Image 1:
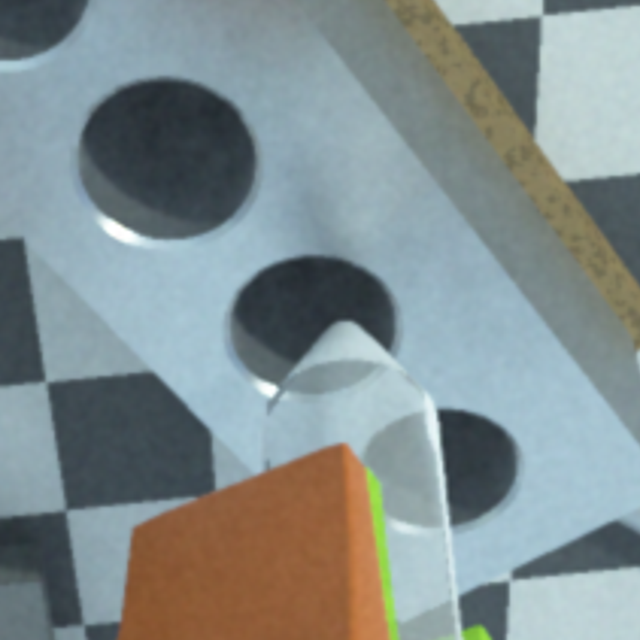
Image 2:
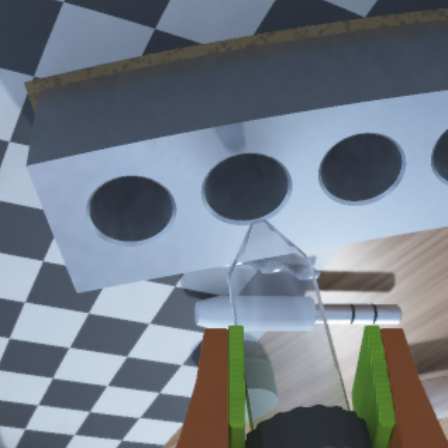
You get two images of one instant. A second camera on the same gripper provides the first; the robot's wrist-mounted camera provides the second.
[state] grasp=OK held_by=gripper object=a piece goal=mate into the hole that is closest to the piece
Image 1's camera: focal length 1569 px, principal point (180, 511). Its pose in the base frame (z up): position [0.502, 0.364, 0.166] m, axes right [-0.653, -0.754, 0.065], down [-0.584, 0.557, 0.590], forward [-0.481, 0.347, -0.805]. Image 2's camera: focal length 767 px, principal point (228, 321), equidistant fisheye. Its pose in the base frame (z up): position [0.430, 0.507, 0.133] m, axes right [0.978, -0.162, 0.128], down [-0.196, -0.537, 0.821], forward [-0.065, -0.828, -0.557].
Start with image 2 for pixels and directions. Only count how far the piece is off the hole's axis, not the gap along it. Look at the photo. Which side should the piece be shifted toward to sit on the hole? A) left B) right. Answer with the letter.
A
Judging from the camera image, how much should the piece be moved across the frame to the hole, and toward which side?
1.0 mm toward the left
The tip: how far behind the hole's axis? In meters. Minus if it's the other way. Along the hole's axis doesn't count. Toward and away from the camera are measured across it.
+0.0045
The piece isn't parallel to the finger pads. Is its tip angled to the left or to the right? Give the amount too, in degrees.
6° left
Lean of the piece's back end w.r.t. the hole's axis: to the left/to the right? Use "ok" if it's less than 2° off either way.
ok
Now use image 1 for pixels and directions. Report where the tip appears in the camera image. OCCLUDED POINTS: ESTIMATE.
(344, 338)
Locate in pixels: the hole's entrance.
(312, 332)
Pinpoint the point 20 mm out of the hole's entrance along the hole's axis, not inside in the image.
(314, 461)
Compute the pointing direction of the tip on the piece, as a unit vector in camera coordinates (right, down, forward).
[0.05, -0.66, 0.75]
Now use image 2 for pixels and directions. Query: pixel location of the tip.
(259, 226)
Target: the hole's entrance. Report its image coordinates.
(247, 190)
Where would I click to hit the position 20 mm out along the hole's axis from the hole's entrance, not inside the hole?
(261, 259)
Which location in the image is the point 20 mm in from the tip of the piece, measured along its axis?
(275, 300)
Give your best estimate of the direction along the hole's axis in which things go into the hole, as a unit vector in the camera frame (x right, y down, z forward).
[-0.11, -0.73, 0.68]
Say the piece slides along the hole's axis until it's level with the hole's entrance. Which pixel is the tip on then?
(255, 206)
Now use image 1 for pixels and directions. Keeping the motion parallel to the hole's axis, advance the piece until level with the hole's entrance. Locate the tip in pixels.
(342, 301)
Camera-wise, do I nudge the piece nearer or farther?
farther
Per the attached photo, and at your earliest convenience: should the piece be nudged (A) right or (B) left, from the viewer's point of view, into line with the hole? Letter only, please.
B
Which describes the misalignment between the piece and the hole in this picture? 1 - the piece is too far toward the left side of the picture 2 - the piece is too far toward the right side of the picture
2
